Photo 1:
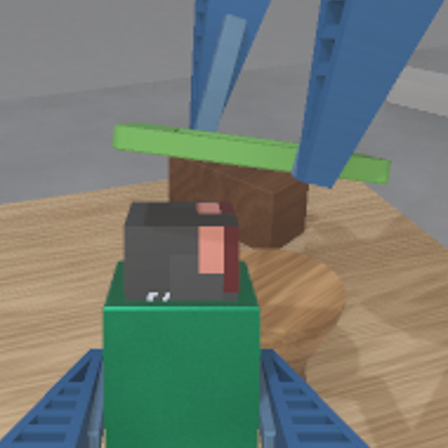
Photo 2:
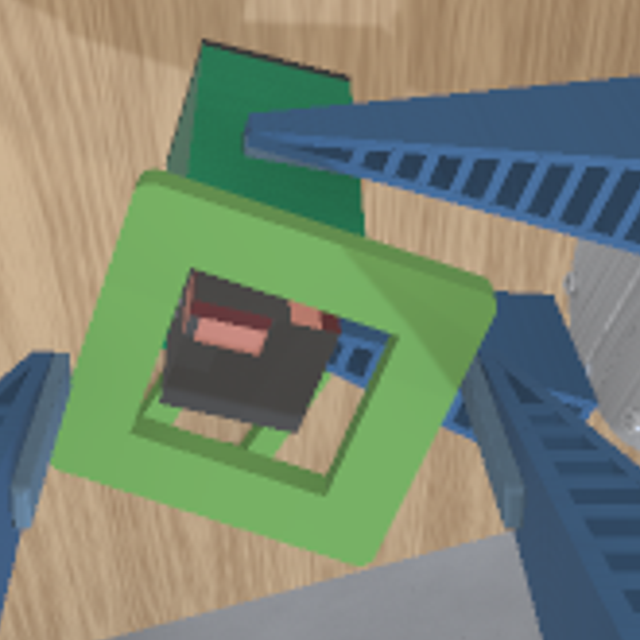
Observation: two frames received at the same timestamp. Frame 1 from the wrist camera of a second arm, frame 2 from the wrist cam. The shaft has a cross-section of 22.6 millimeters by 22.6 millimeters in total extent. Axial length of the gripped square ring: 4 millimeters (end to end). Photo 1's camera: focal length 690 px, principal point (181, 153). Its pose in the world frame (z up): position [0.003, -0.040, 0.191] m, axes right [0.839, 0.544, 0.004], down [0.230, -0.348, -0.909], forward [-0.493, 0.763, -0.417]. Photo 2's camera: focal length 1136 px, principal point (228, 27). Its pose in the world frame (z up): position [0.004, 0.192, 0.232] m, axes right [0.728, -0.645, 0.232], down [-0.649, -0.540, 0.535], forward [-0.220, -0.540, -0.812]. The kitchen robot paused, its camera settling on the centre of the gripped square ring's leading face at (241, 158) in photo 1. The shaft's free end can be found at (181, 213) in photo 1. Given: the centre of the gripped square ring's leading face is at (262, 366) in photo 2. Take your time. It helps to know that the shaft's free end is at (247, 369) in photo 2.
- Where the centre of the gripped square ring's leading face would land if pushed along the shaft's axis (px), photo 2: (263, 308)

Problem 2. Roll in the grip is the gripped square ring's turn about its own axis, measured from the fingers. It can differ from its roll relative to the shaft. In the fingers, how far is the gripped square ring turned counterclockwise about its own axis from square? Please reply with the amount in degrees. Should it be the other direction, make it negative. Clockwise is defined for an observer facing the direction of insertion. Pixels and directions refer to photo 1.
-19

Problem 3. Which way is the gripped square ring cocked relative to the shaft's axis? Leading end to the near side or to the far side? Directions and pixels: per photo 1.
Near side

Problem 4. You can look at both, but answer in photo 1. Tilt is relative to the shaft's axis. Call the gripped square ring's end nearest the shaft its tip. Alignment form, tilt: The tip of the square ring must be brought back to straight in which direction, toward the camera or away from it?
The tip must be brought back 5° away from the camera.

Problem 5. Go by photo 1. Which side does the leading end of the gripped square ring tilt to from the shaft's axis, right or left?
Left

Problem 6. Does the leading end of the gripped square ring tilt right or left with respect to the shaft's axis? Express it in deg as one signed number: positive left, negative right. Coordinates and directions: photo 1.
7

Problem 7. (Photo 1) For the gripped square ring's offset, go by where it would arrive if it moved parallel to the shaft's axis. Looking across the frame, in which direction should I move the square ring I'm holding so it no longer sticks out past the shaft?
To the left.

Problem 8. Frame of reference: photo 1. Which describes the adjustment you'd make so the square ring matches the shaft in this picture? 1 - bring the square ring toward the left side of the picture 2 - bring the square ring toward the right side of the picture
1
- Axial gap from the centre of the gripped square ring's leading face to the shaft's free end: 11.5 mm
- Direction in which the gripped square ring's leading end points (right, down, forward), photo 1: [-0.13, 0.99, 0.06]
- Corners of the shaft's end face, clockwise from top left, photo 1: (131, 201), (231, 201), (239, 226), (123, 226)
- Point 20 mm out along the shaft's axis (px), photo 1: (181, 118)
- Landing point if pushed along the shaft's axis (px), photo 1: (241, 211)

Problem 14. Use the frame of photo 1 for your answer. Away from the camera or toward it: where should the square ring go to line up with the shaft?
Toward it

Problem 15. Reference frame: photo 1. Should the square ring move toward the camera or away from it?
toward

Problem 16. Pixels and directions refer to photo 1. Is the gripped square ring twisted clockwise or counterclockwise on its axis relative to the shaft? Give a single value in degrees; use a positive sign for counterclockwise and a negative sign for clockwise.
-2

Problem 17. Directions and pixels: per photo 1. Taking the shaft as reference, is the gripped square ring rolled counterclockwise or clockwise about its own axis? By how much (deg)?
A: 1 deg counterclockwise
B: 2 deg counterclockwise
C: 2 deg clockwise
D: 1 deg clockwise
C
